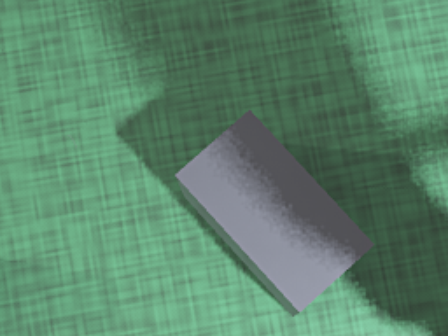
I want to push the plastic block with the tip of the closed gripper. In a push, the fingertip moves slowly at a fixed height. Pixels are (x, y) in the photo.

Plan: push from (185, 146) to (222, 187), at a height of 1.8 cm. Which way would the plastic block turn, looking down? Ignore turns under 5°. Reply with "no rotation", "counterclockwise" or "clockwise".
no rotation
